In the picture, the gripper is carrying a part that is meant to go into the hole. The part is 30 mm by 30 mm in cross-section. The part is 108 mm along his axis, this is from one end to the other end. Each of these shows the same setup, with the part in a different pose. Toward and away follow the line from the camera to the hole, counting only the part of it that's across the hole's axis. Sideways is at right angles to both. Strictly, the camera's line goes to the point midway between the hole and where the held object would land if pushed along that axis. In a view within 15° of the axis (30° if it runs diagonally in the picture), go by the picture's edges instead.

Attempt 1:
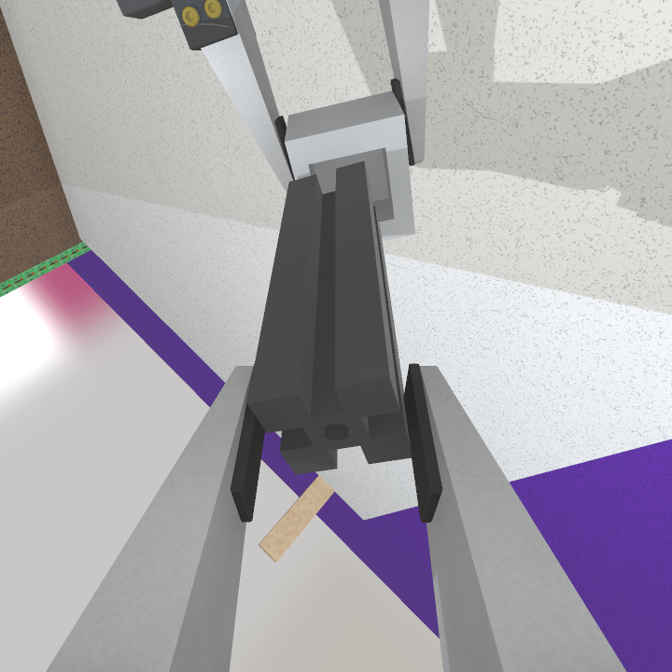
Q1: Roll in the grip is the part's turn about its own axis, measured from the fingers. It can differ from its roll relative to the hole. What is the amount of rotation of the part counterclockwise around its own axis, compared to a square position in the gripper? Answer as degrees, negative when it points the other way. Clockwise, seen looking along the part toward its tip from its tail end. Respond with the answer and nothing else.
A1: +16
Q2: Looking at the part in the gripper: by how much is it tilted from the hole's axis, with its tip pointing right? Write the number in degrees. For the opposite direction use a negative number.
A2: +2
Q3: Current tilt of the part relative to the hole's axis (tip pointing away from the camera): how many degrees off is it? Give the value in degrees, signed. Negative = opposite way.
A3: 0
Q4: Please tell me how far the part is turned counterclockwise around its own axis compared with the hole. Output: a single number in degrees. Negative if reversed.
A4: +4
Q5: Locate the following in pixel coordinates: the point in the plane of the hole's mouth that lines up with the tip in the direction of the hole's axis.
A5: (336, 201)

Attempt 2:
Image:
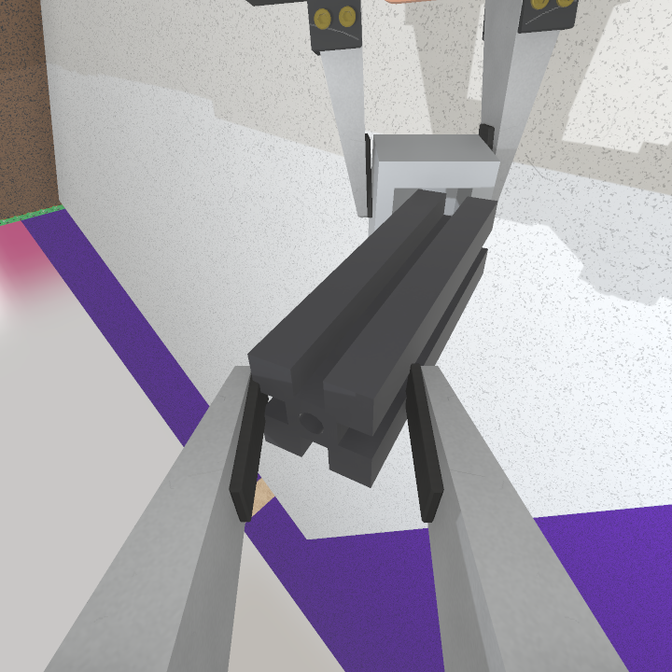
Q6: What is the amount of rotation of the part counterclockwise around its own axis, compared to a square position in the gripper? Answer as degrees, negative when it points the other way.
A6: +2
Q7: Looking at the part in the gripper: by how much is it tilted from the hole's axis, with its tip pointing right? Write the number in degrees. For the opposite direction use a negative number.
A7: +24
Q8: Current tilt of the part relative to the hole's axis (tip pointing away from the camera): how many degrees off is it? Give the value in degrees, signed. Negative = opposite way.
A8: +15
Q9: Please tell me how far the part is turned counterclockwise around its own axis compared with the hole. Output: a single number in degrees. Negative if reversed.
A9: +2
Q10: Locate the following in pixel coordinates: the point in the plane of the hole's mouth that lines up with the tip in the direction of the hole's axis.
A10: (447, 223)

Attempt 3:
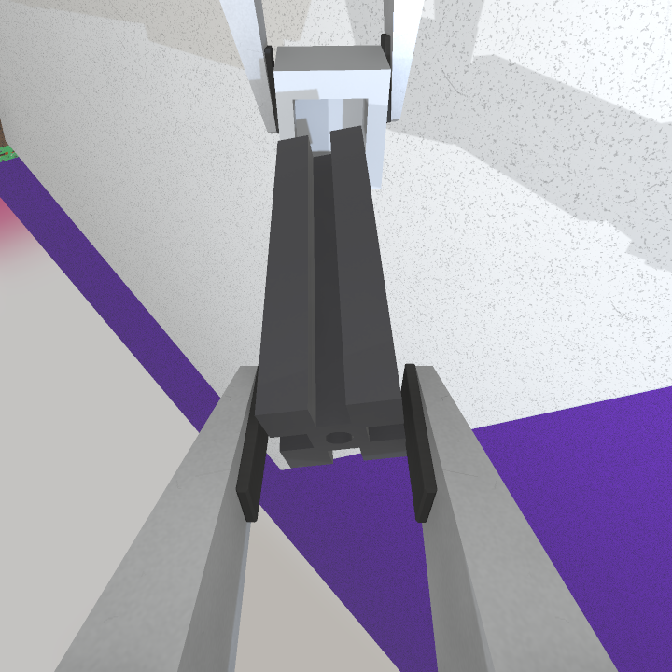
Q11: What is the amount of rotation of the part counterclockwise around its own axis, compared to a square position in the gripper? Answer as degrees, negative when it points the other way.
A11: +10
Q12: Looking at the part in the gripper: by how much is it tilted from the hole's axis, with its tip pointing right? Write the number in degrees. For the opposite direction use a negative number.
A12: +1
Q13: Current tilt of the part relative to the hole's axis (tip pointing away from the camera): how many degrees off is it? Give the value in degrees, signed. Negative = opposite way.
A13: -5
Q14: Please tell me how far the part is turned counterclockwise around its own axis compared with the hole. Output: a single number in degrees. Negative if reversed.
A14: +10
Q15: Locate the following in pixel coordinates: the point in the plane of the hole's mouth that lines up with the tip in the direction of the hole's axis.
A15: (324, 137)
